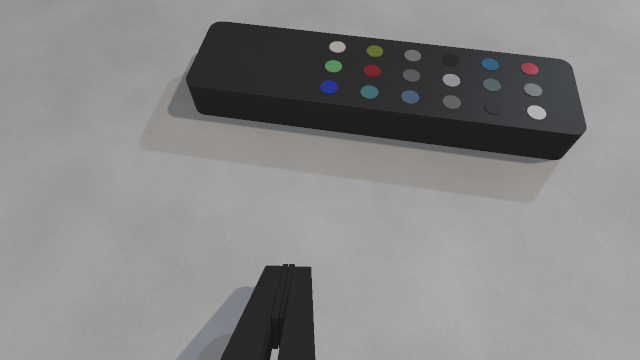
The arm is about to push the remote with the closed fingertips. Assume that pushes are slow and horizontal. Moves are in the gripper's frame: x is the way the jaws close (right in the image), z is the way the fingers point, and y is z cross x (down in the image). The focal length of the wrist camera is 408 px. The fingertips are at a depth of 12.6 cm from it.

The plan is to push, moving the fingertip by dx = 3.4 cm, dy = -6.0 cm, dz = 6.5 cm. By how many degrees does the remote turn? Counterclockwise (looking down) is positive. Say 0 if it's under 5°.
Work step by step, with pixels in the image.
The push goes from [288, 277] to [383, 76].
In the image, it goes mostly up.
The center of mass is at [379, 86]. Projected to the push's height, it's at [380, 81].
The push's line passes through the center of mass.
Pushing up, through the center of mass, slides it with almost no turn.
Answer: 0
